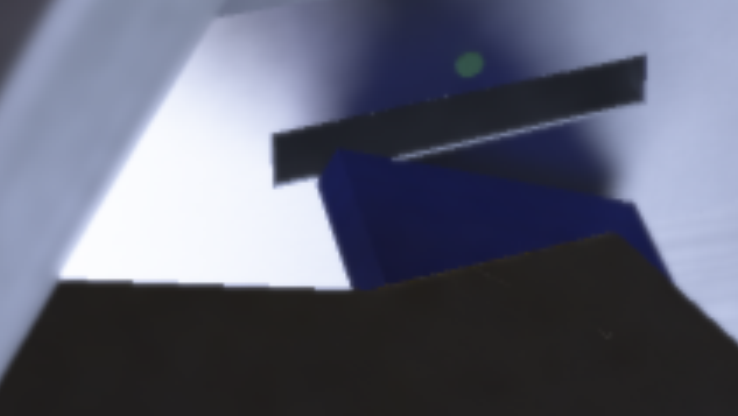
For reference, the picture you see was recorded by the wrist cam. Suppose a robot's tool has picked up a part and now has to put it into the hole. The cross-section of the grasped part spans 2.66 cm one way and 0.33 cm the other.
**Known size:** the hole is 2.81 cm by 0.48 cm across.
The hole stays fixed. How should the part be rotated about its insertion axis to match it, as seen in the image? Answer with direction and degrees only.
counterclockwise 28.8 degrees

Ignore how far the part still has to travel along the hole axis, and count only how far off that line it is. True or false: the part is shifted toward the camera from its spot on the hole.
False

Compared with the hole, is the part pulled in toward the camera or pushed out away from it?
Pushed out

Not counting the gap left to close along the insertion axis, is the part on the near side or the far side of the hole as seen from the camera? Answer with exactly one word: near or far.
far
